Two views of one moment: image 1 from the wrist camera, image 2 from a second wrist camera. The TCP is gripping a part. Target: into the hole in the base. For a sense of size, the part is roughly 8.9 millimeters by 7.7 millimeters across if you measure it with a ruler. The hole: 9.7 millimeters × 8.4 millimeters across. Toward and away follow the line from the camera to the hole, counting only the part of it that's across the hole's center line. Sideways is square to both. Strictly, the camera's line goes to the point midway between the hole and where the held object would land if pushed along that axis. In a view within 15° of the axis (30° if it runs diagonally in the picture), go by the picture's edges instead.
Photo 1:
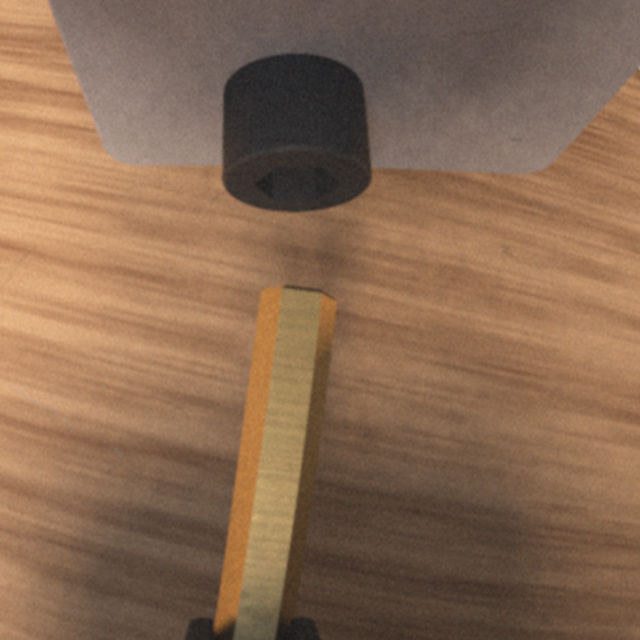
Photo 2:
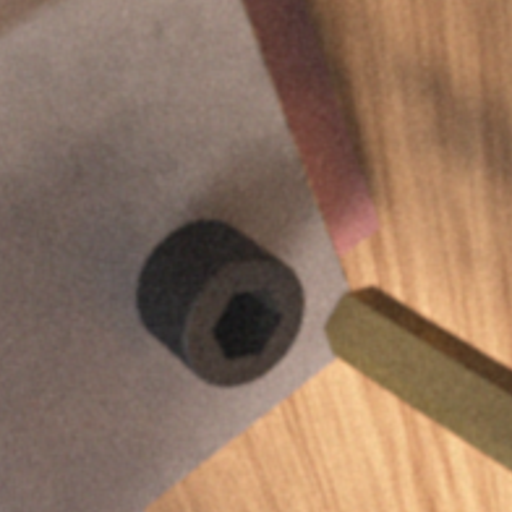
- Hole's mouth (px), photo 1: (297, 184)
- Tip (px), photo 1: (299, 292)
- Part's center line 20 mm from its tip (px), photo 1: (277, 465)
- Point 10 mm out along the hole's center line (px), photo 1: (300, 271)
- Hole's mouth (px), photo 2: (247, 324)
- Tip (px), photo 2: (349, 317)
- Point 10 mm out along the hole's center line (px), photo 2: (297, 363)
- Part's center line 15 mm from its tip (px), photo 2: (450, 381)
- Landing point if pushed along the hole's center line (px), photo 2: (298, 281)
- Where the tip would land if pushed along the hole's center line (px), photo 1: (297, 212)
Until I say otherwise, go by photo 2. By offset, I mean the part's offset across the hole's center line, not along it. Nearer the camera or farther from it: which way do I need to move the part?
Nearer the camera.
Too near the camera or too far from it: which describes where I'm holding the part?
Too far from it.
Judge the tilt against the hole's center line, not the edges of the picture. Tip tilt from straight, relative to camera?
8.8° toward the camera.
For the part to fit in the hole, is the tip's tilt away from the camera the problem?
No
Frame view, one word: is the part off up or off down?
up
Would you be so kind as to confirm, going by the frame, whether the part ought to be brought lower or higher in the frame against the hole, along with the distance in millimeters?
Lower, 7.4 mm
